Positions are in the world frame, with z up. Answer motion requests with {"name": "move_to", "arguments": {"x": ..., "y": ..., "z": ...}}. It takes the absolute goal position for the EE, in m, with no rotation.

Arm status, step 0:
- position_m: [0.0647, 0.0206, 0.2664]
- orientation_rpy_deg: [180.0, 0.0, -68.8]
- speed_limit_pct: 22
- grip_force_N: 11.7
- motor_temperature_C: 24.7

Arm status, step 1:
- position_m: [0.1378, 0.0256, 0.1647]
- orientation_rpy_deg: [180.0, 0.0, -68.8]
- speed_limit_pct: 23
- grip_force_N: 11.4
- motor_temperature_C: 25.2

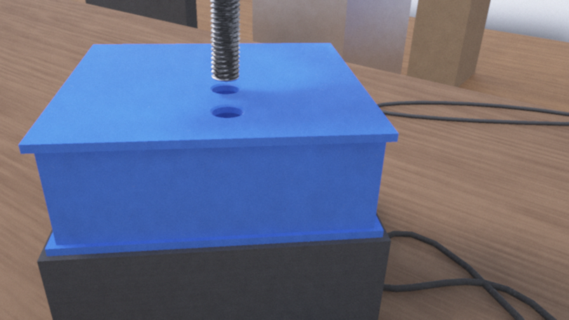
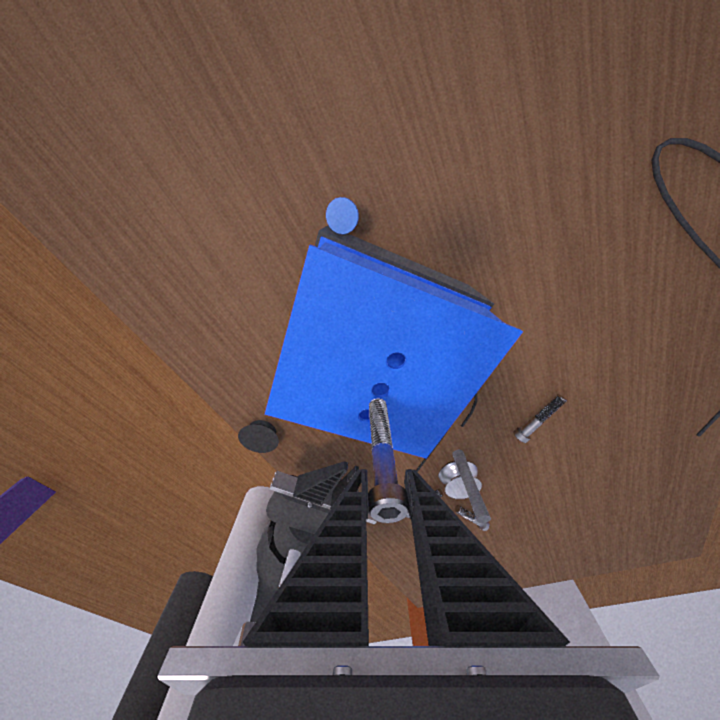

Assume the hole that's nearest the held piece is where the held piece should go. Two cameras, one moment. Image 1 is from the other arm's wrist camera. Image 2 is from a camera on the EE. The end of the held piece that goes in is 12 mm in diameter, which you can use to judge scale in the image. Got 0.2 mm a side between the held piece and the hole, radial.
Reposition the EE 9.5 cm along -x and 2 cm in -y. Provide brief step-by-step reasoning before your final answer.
Now at [0.1378, 0.0256, 0.1647]
Move by [-0.0950, -0.0200, 0.0000]
x: 0.1378 - 0.0950 = 0.0428
y: 0.0256 - 0.0200 = 0.0056
z: 0.1647 + 0.0000 = 0.1647
So: {"name": "move_to", "arguments": {"x": 0.0428, "y": 0.0056, "z": 0.1647}}
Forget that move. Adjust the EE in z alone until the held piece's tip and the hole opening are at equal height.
{"name": "move_to", "arguments": {"x": 0.1378, "y": 0.0256, "z": 0.1574}}
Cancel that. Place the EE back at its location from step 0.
{"name": "move_to", "arguments": {"x": 0.0647, "y": 0.0206, "z": 0.2664}}
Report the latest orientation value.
[180.0, 0.0, -68.8]
